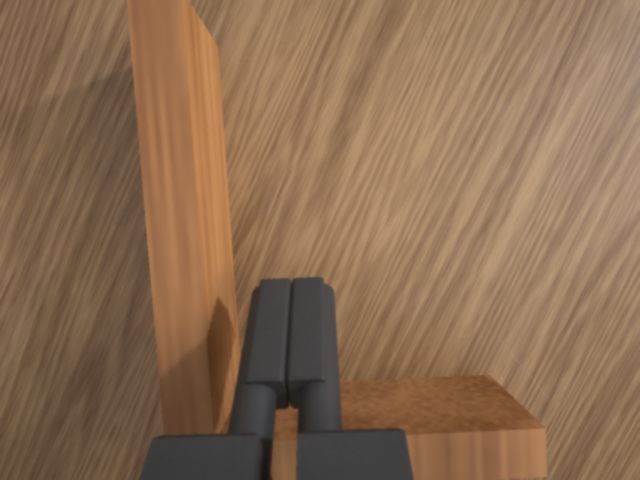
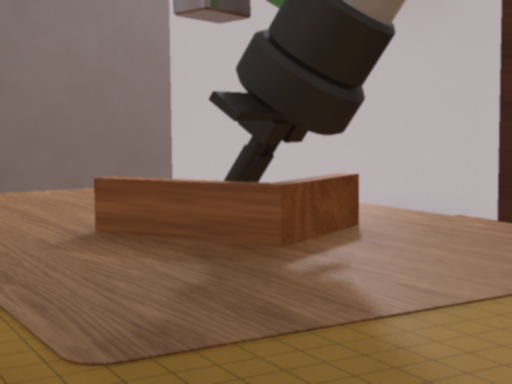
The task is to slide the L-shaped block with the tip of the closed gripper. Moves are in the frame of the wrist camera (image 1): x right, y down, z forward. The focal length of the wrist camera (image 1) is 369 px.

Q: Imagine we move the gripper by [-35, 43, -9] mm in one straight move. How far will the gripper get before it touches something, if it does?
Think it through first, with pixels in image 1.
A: Path of the gripper's tip: [293, 293] to [163, 457]
Height above the table: 27 mm to 39 mm
After 19 mm, a finger hits the L-shaped block at [207, 364].
Answer: About 19 mm
